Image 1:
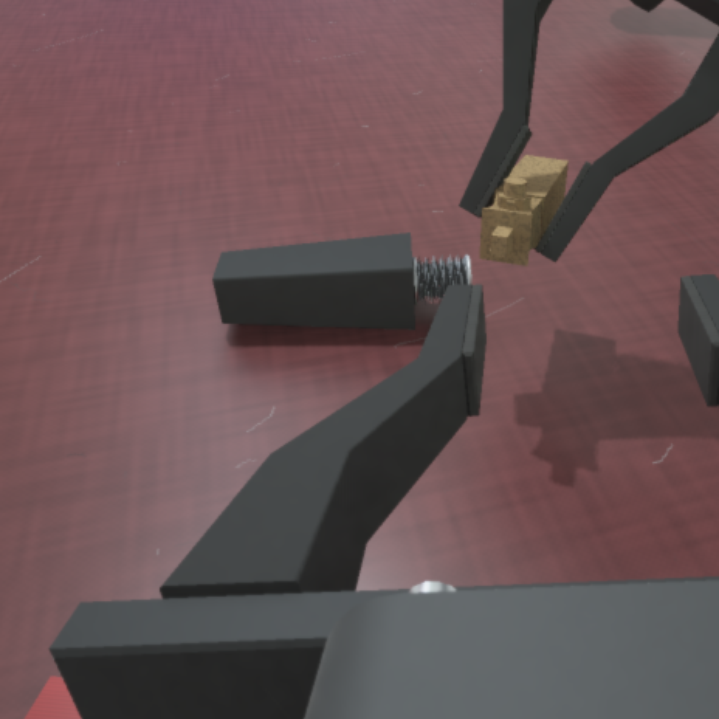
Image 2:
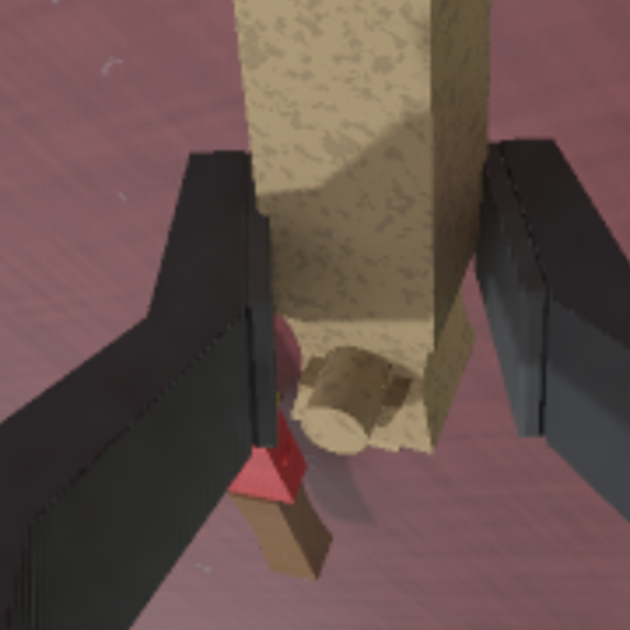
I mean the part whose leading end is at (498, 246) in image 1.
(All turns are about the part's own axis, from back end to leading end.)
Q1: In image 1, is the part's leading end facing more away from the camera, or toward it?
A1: Toward
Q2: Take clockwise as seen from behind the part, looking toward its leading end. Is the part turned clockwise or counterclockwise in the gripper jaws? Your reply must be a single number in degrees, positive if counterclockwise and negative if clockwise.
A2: -22
